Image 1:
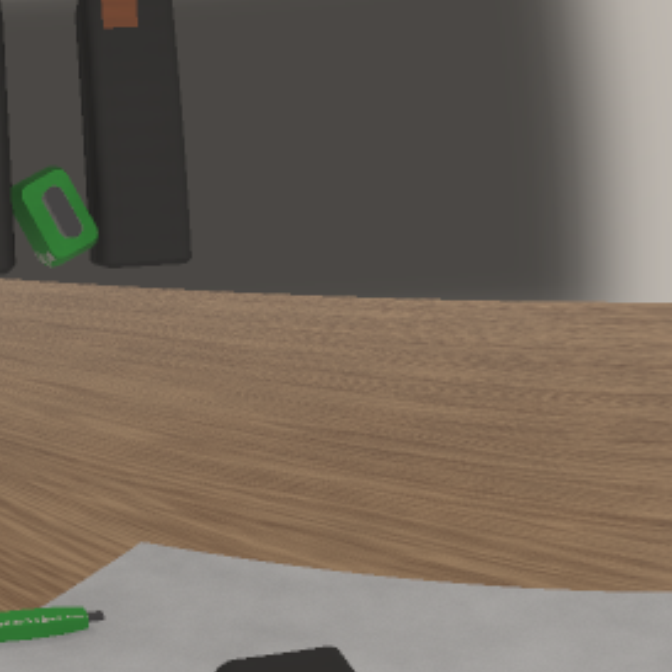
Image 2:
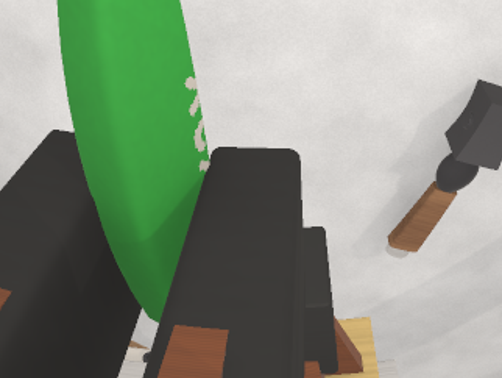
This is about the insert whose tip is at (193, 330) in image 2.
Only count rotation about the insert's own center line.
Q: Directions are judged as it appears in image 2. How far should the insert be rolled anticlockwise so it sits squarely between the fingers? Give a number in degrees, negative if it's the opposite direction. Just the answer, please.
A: +26
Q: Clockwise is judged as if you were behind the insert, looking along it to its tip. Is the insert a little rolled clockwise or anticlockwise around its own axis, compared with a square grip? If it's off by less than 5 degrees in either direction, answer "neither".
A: clockwise
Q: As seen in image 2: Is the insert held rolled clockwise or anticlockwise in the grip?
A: clockwise
